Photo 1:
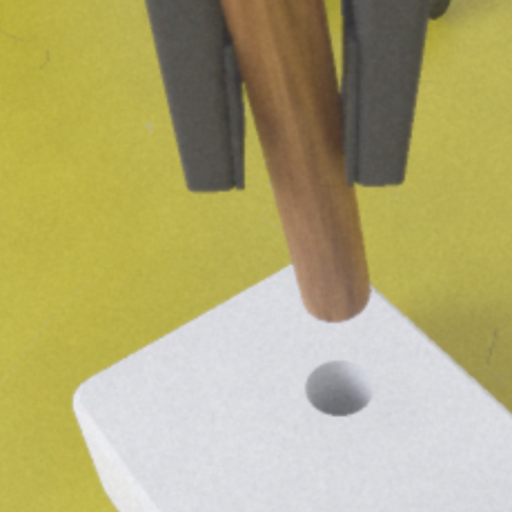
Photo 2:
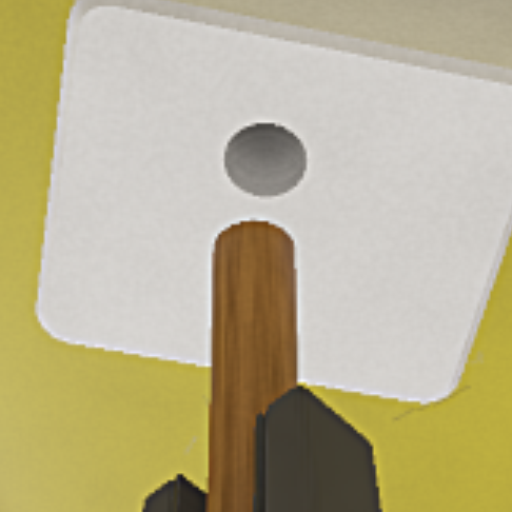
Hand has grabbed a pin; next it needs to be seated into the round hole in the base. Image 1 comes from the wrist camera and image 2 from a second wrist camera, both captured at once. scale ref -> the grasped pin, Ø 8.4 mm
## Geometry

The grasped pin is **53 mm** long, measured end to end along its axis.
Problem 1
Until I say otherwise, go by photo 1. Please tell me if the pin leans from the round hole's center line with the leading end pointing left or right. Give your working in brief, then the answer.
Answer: Leading end at x=337, y=297
30 mm back along its center line: x=302, y=131
If it were straight, that would be at x=331, y=96
The difference has a component of 30.0 px left
At about 10.32 px/mm, that's 30.0 / 10.32 = 2.9 mm
Its rear end leans asin(2.9 / 30) = 6° that way, so its leading end points right
Answer: right

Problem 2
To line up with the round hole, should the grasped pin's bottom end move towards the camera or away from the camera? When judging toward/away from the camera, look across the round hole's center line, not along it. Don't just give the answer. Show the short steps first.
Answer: Photo 1: leading end at x=337, y=297, round hole at x=339, y=387
Photo 2: leading end at x=254, y=243, round hole at x=265, y=160
Let g be the gap along the axis, d the offset away from photo 1's camera, and s the offset to the right in photo 1
s ≈ -0.1 mm
In photo 1 it looks 10.8 mm out along the axis: 0.59 g + 0.81 d = 10.8
In photo 2 it looks 8.2 mm out along the axis: 0.5 g - 0.61 d - 0.61 s = 8.2
Solving: g = 17.2 mm, d = 0.8 mm
Answer: towards

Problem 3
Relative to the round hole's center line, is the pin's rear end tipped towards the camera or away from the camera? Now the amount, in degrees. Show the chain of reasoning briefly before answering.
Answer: If it were straight, the pin would be seen about 41° from end-on
It's seen about 32° from end-on
Its rear end leans 41 - 32 = 9° towards the camera, so its leading end points away from the camera
Answer: towards, 9 degrees
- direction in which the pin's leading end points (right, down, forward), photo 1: [0.18, 0.58, 0.79]
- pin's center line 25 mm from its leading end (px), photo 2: x=254, y=434
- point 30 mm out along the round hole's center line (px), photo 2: x=256, y=322
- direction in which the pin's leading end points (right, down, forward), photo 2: [-0.02, -0.80, 0.60]
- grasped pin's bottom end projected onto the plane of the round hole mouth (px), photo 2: x=259, y=156
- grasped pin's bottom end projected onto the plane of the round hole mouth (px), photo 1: x=338, y=382

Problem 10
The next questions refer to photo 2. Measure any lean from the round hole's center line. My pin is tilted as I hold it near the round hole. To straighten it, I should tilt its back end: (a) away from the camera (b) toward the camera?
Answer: b

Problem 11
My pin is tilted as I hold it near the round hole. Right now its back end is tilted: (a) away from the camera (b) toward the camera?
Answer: a
